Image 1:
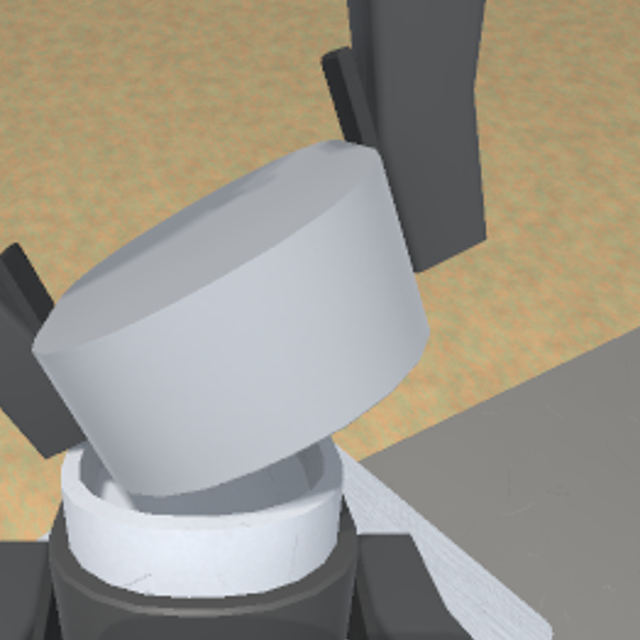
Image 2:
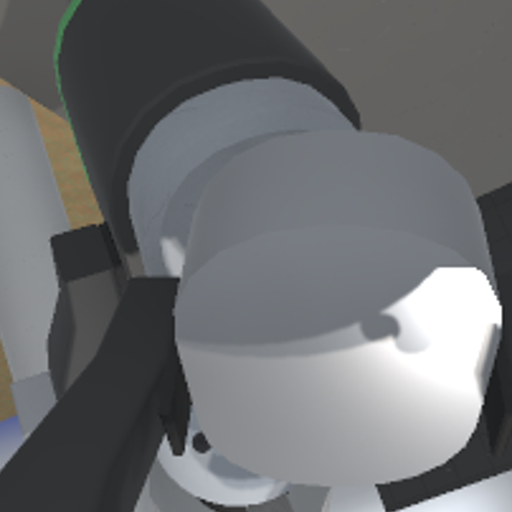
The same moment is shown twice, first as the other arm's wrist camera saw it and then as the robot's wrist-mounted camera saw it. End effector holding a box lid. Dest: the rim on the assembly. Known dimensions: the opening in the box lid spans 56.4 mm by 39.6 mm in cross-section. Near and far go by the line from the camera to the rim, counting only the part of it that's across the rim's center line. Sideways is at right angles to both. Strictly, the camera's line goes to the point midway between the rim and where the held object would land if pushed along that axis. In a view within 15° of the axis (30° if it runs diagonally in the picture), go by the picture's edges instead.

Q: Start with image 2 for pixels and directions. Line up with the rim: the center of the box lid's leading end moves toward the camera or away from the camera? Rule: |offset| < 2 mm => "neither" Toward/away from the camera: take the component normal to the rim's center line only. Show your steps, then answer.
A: Image 2: leading end at (335,290), rim at (269,263)
Image 1: leading end at (252,369), rim at (200,436)
Let g be the gap along the axis, d the offset away from image 2's camera, and s the offset to the right in image 2
s ≈ 6.8 mm
In image 2 it looks 9.2 mm out along the axis: 0.71 g + 0.7 d - 0.03 s = 9.2
In image 1 it looks 9.1 mm out along the axis: 0.92 g - 0.36 d + 0.14 s = 9.1
Solving: g = 10.1 mm, d = 3.2 mm
=> Toward

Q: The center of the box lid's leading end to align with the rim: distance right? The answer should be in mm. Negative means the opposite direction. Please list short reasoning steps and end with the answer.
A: Leading end at (335,290), rim at (269,263)
Gap along the axis ≈ 10.1 mm
Pushed straight on, it lands at (310,253)
Its miss has a component of 39.9 px right
Scale that way ≈ 5.87 px/mm
Offset = 39.9 / 5.87 = 6.8 mm
=> -6.8

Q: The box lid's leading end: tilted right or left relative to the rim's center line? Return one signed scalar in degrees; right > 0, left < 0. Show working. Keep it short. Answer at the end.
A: Leading end at (335,290)
10 mm back along its center line: (335,337)
If it were straight, that would be at (363,331)
The difference has a component of 26.5 px left
At about 6.52 px/mm, that's 26.5 / 6.52 = 4.1 mm
Its tail end leans asin(4.1 / 10) = 24° that way, so its leading end points right
=> 24

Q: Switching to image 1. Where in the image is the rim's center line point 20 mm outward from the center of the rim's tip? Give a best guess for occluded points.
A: (197,295)

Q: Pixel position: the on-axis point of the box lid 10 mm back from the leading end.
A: (222,303)

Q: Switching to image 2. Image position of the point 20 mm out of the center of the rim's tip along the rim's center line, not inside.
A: (319,344)

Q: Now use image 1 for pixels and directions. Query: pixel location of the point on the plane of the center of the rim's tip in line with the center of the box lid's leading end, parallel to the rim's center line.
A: (250,436)
